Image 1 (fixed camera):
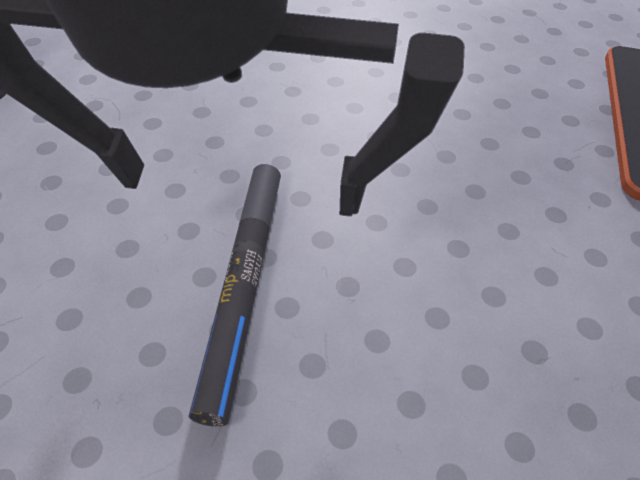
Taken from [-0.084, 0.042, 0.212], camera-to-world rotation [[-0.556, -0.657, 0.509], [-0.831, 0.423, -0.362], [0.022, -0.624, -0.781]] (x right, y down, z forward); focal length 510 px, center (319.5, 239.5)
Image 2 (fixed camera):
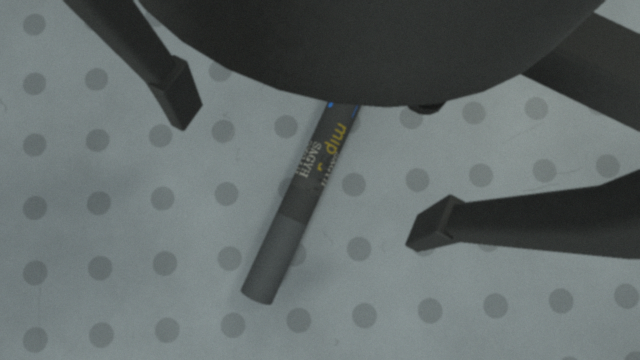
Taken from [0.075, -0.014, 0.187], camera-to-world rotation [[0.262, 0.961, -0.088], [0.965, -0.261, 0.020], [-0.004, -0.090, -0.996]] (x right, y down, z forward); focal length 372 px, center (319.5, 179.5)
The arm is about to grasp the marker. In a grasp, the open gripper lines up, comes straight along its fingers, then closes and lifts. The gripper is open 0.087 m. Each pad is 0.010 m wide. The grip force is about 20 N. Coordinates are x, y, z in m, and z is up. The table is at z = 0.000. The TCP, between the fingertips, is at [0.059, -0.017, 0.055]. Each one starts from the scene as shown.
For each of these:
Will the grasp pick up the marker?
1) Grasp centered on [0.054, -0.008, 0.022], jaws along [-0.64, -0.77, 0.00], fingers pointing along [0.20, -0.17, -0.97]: No
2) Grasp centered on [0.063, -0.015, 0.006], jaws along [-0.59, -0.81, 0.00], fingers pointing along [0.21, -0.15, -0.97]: Yes
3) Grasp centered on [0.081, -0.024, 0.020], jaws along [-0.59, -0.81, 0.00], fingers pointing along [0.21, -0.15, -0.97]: No
